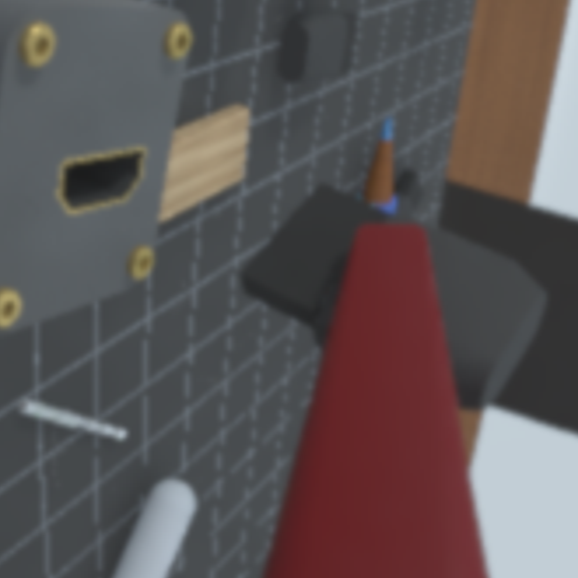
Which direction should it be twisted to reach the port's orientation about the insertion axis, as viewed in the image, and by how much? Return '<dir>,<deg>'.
clockwise,34.6
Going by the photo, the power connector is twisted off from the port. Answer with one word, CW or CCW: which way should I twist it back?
CW
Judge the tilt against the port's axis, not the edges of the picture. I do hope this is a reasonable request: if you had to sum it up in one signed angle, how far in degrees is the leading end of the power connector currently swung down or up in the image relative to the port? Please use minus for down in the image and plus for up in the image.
+5.7°
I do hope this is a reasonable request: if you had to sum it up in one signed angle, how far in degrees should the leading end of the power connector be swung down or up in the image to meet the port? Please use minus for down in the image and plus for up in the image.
-5.7°
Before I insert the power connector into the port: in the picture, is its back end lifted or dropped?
Dropped
